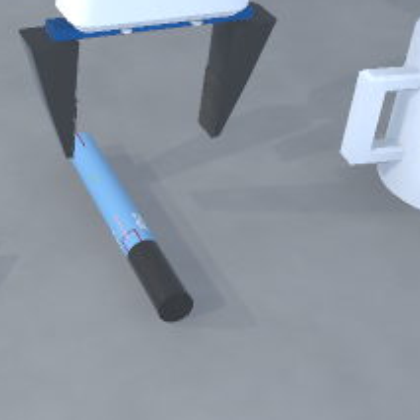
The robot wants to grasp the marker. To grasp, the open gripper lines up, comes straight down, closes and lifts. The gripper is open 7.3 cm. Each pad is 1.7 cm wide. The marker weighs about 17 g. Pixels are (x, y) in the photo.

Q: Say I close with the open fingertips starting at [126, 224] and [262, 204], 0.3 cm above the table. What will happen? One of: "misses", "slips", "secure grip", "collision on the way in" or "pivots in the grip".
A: collision on the way in
